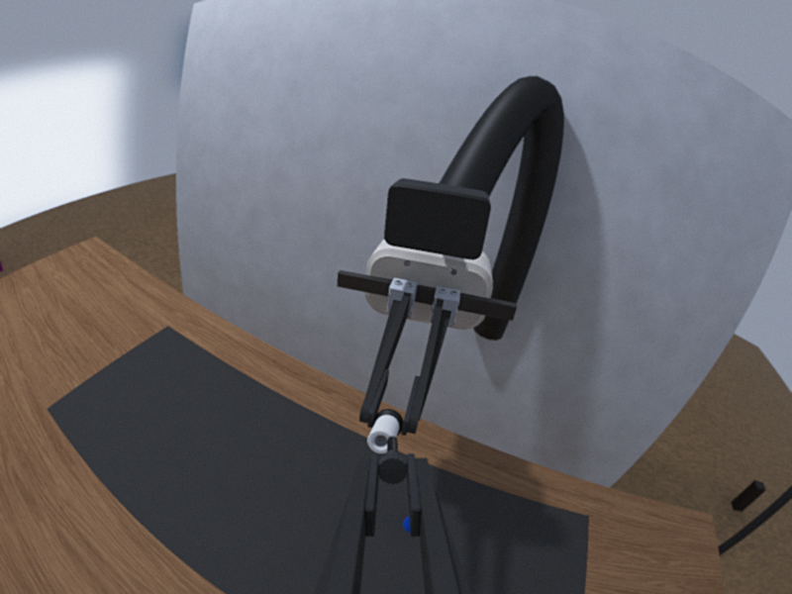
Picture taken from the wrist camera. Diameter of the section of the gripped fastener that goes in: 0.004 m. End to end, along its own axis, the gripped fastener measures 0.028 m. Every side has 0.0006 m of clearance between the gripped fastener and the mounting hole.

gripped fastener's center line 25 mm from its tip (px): (392, 467)

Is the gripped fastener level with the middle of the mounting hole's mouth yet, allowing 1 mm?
yes
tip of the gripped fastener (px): (392, 440)
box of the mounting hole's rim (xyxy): [373, 436, 387, 448]
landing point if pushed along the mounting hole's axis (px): (392, 439)
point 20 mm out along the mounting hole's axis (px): (370, 465)

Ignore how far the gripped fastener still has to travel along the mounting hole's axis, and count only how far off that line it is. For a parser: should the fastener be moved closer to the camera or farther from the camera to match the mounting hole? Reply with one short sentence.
It should be moved farther from the camera.

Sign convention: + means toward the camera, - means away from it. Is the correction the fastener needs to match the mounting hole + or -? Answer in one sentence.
The correction is -.
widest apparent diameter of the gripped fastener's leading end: 10 px
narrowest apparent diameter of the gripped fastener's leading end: 9 px
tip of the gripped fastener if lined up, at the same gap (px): (380, 442)

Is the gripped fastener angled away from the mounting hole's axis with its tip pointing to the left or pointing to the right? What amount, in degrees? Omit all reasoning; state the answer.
left, 7 deg

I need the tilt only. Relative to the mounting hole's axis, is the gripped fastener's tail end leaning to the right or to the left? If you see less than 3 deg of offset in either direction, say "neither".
right
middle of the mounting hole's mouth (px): (380, 442)

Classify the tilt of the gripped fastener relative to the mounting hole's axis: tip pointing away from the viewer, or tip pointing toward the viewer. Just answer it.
away

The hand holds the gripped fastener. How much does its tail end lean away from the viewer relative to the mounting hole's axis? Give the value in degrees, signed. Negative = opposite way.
-5
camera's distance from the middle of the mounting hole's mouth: 14.1 cm
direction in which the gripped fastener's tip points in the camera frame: [-0.01, 0.03, 1.00]
